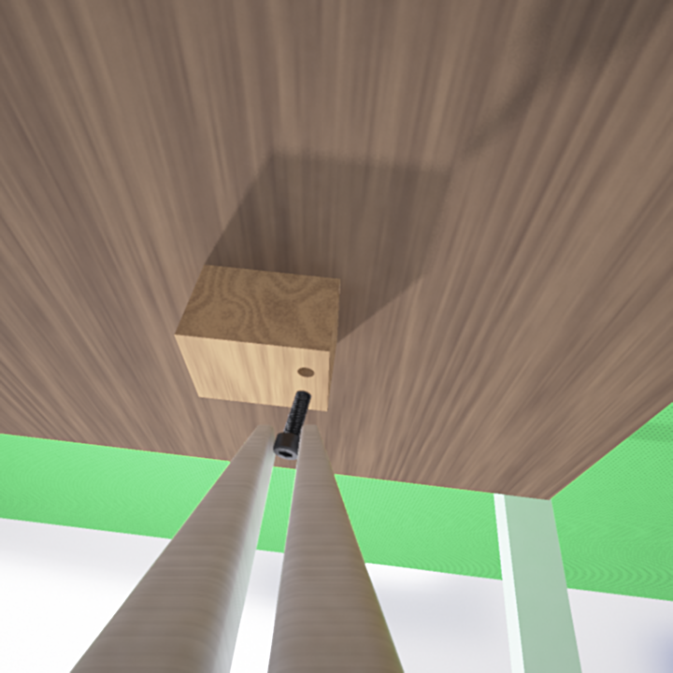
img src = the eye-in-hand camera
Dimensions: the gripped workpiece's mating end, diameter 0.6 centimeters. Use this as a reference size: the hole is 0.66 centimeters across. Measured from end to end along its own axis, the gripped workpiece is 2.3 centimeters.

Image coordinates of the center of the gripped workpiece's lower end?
(303, 394)

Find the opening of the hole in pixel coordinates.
(305, 372)

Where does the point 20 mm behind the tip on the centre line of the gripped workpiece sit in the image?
(288, 445)

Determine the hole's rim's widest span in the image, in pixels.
18 px

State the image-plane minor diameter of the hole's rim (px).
10 px

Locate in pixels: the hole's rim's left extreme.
(297, 370)

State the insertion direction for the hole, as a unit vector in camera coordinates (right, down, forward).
[0.10, -0.79, 0.61]

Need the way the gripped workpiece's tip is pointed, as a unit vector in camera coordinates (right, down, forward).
[0.21, -0.77, 0.60]

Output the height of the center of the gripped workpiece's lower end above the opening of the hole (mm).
12.0 mm

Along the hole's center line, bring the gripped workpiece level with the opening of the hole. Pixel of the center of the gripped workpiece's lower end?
(308, 366)

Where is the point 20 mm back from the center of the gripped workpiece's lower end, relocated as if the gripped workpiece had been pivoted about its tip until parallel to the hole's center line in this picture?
(294, 446)

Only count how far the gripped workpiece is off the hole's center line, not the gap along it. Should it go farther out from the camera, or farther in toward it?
Farther out from the camera, 4.2 mm.

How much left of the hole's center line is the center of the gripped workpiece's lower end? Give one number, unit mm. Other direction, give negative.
-0.7

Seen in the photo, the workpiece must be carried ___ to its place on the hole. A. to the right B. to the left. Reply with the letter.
B

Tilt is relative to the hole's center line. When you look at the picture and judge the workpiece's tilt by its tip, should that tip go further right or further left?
The tip should go further left.
